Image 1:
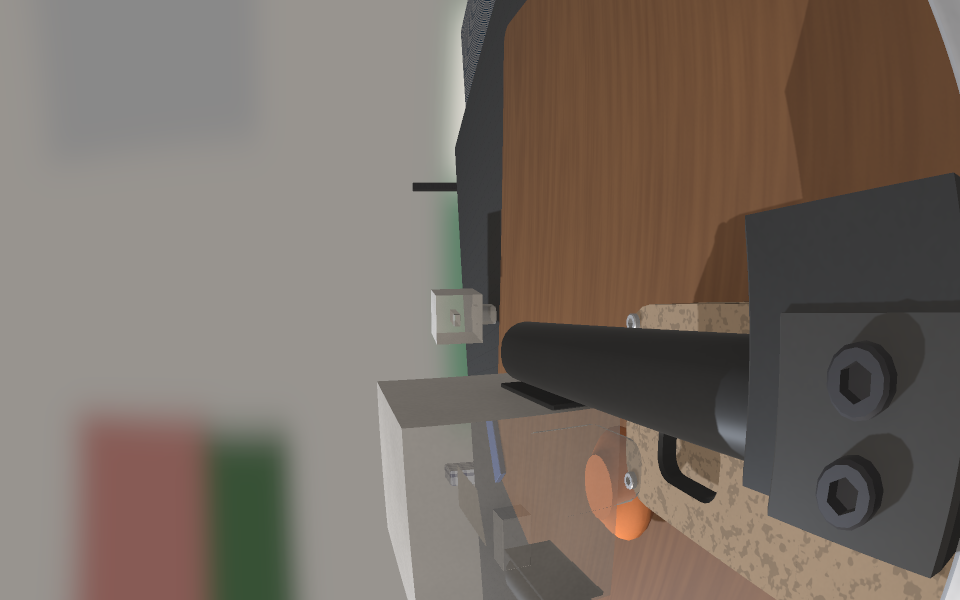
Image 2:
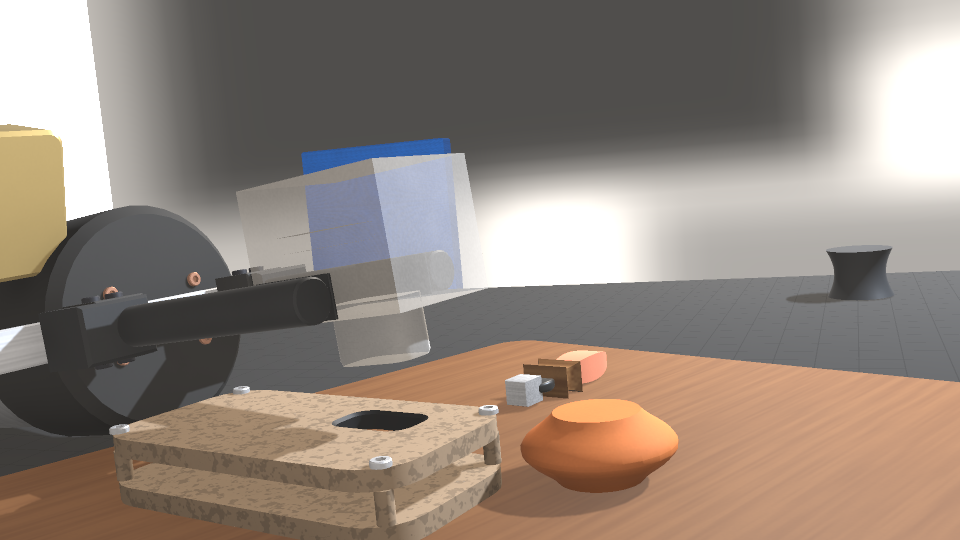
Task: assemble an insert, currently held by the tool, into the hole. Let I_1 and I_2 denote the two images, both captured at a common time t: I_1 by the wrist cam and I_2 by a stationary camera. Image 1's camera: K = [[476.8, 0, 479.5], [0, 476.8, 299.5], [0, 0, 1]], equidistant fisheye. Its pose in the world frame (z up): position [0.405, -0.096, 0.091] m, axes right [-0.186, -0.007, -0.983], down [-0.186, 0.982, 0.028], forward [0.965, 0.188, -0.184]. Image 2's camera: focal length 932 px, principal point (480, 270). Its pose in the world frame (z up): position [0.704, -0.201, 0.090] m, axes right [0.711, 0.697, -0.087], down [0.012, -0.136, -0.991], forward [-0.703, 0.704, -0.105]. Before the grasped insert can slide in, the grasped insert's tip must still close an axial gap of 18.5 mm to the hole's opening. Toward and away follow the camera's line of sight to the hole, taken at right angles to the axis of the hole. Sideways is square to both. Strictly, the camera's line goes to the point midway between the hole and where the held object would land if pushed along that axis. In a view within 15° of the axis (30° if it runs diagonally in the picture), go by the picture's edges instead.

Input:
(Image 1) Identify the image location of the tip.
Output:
(613, 460)
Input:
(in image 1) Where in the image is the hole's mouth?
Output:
(686, 459)
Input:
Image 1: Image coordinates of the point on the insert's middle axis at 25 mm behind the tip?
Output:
(519, 477)
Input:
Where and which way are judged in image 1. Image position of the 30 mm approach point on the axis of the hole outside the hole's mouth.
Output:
(578, 478)
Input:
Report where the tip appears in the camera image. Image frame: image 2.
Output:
(386, 359)
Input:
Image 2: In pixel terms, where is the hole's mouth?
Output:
(379, 420)
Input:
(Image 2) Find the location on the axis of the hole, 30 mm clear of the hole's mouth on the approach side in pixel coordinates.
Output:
(369, 318)
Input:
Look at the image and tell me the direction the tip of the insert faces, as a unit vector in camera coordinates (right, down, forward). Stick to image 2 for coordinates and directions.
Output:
[0.18, 0.98, 0.05]
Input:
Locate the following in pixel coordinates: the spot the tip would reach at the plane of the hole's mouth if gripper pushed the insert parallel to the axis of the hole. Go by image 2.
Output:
(392, 422)
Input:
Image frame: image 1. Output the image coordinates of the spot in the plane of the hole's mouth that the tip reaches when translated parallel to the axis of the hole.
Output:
(674, 449)
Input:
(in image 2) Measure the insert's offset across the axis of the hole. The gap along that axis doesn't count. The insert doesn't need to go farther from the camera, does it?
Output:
Yes, it does.
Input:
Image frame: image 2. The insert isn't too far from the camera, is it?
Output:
No, it isn't.
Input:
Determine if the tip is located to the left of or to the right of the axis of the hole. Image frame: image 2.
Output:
right
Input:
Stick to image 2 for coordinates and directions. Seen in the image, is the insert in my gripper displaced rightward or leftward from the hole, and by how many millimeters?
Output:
Rightward, 3.5 mm
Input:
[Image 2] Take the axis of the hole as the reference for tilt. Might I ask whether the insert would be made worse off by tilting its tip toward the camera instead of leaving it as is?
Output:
Yes
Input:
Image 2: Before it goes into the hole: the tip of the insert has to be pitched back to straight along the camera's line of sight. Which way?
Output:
Away from the lens
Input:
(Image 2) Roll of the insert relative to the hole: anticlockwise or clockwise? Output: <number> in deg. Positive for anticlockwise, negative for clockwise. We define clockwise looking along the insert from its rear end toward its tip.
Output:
0.2
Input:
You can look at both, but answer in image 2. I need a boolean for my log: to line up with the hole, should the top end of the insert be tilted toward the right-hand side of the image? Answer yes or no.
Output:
yes
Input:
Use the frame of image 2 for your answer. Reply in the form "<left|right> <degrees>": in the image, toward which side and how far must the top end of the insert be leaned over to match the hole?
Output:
right 4.7
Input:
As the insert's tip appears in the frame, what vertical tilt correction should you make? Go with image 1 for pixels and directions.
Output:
Tip tilted down
